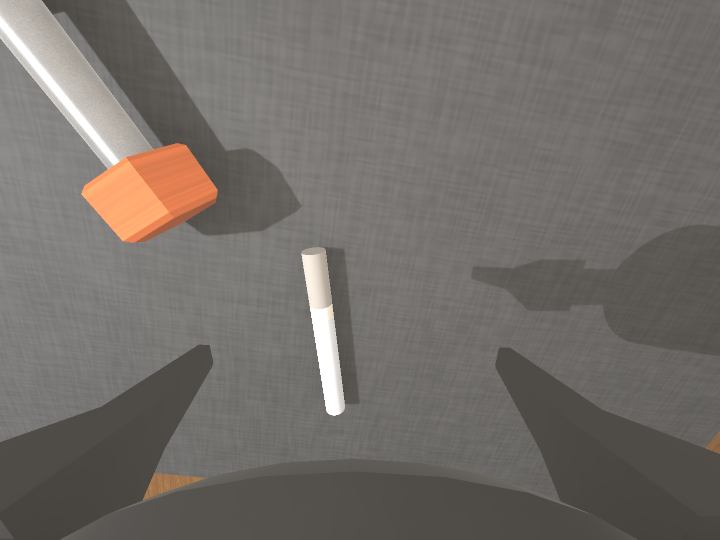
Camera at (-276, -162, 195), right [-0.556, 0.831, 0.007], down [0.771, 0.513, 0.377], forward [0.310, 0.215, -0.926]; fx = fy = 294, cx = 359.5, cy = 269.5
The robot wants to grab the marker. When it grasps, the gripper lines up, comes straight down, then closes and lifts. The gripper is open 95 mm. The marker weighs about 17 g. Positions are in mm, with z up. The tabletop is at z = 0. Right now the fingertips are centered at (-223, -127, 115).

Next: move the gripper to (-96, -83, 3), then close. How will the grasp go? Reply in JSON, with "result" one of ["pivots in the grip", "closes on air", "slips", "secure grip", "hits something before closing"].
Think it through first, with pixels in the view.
Open fingertips: (261, 395) and (373, 395)
Their height above the table: 3 mm
Way in: clear.
The fingers overlap it by 13 mm from their tips.
Width at the pads: 15 mm
Once gripped, the pads press on it head-on.
Weight: about 17 g
Center of mass: (325, 338), 63 mm horizontally from the middle of where it's gripped
The pads can hold that.
Answer: {"result": "secure grip"}

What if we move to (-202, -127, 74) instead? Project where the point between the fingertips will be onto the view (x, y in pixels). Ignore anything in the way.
(332, 329)

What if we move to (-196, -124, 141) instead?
(312, 482)

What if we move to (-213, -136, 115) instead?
(318, 364)

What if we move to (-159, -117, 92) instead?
(300, 423)

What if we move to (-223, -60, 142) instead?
(542, 514)

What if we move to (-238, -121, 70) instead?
(385, 276)

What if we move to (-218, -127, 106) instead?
(348, 348)

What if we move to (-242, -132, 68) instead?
(369, 255)
